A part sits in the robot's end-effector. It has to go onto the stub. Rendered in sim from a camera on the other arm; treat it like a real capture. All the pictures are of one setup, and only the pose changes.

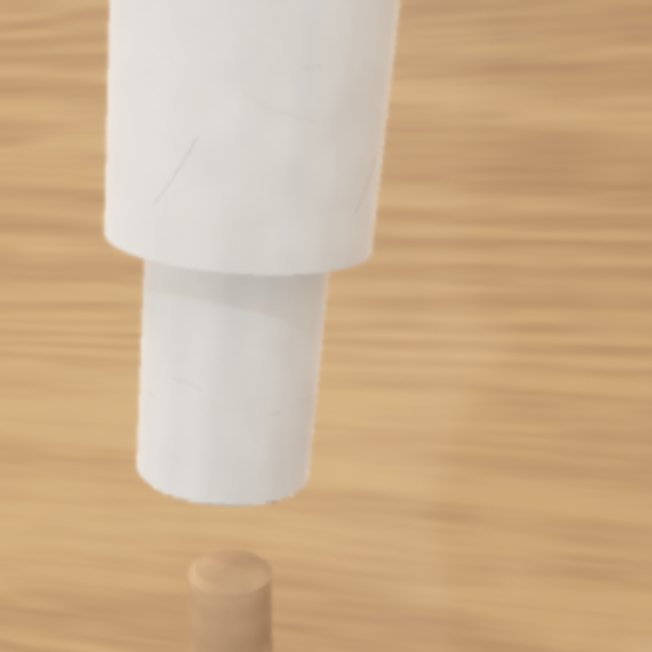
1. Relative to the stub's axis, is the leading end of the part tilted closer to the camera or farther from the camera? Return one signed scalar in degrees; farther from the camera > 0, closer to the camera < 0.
-4
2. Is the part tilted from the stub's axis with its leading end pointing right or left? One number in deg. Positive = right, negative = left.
-5
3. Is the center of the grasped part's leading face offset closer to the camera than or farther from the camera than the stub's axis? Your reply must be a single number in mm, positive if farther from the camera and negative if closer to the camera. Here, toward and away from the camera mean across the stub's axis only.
-1.6
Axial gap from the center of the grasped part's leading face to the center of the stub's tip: 8.6 mm

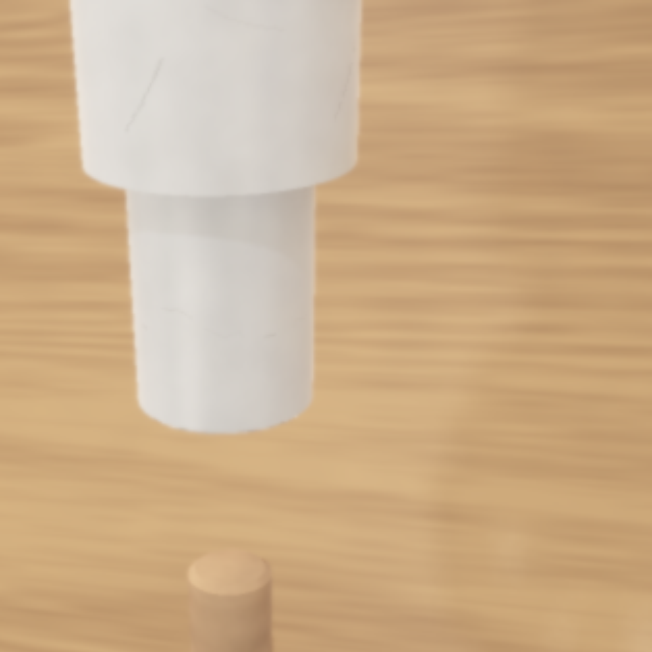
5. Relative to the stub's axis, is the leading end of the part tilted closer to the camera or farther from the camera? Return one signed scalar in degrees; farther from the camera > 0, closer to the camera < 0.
0
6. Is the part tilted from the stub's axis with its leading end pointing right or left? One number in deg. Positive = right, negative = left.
0
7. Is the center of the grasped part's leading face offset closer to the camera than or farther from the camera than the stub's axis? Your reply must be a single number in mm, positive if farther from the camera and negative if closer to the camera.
0.0
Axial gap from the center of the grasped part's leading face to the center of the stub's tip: 13.5 mm

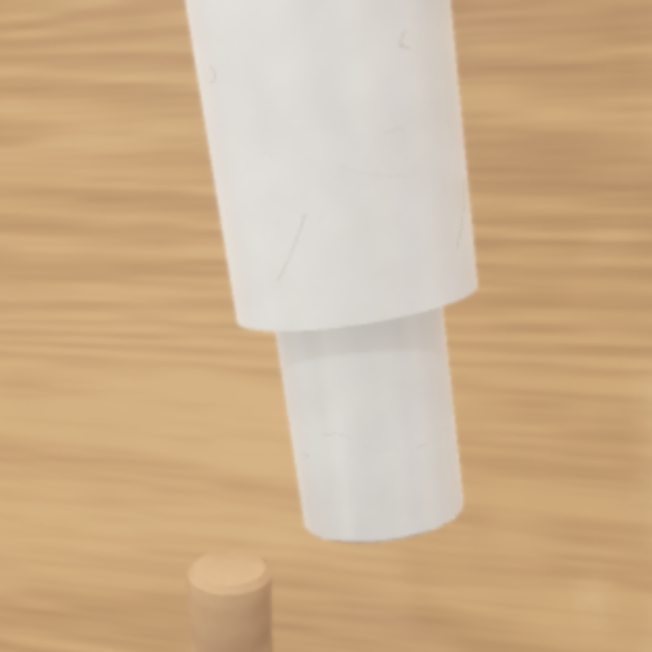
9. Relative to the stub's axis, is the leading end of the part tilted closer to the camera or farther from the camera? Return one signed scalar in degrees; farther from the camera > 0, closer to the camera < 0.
-9
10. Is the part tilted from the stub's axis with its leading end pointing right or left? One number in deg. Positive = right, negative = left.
9
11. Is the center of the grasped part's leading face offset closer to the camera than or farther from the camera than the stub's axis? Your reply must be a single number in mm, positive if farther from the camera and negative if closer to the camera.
3.9
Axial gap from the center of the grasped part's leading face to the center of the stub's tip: 2.4 mm
